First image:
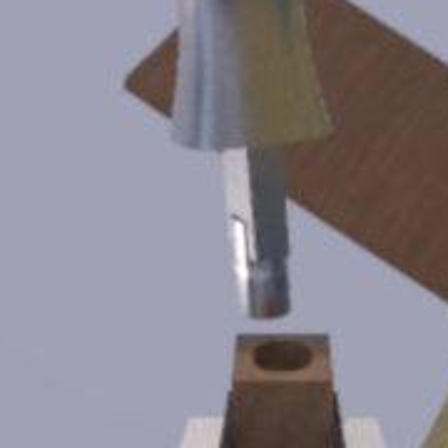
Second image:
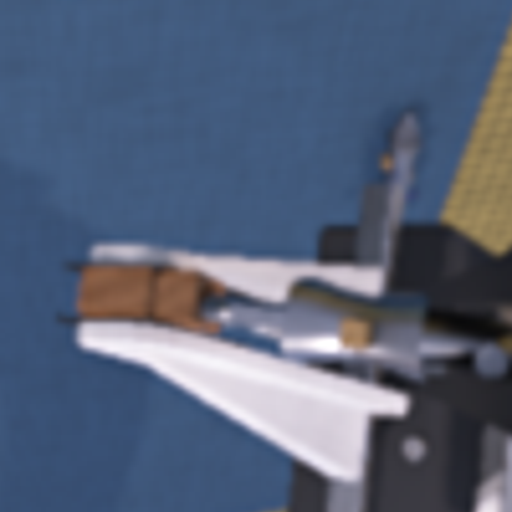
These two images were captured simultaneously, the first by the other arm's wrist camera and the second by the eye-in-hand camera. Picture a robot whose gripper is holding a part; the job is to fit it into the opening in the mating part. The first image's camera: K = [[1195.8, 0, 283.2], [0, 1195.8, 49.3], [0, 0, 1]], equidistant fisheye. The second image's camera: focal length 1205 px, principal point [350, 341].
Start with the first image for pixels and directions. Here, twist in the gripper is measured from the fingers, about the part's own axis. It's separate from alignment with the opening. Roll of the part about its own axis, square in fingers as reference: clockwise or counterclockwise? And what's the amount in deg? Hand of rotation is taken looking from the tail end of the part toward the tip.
counterclockwise, 7 deg

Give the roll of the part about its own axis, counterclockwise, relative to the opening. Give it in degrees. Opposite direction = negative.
17

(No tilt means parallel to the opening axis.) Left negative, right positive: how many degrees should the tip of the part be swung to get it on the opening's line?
-4°

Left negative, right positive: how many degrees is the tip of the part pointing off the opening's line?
4°

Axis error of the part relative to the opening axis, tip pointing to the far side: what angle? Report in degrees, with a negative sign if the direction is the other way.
-2

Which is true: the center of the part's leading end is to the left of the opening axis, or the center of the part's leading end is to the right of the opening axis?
left

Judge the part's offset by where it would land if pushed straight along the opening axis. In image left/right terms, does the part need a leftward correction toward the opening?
No

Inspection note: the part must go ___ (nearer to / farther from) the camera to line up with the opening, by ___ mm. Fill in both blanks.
Nearer to, 4.5 mm

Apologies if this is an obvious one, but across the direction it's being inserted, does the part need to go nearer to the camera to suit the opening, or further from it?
nearer
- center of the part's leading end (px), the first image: [264, 309]
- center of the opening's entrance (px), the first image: [282, 356]
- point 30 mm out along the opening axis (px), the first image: [282, 28]
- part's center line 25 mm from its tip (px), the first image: [242, 45]
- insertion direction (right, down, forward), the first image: [0.00, 0.99, 0.13]
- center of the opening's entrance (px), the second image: [209, 301]
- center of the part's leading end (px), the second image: [212, 307]
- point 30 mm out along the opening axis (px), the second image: [372, 309]
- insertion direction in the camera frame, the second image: [-0.94, -0.06, 0.35]
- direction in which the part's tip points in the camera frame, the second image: [-0.92, -0.13, 0.38]
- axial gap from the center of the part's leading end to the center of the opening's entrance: 3.0 mm
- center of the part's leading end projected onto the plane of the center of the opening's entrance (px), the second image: [196, 306]
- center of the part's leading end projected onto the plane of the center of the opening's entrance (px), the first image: [264, 338]
